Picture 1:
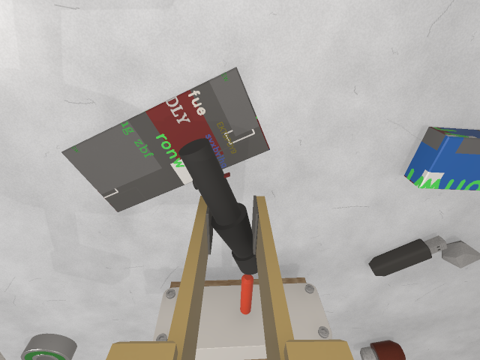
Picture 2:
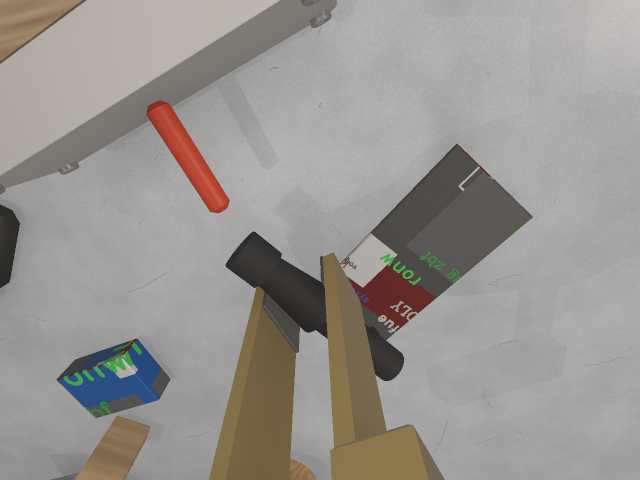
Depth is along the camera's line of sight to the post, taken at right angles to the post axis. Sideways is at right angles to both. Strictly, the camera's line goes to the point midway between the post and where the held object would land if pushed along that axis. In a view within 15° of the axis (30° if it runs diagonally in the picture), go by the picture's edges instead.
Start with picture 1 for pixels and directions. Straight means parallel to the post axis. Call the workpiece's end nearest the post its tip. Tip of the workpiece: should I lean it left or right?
Left.
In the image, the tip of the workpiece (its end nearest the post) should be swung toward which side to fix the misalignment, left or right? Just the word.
left
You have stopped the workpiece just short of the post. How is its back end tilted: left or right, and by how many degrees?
Left, 21°
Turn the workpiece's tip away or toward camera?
toward
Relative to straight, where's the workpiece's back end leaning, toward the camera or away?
It's leaning toward the camera.
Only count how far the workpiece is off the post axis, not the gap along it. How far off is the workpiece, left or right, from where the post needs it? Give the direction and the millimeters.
1.9 mm right
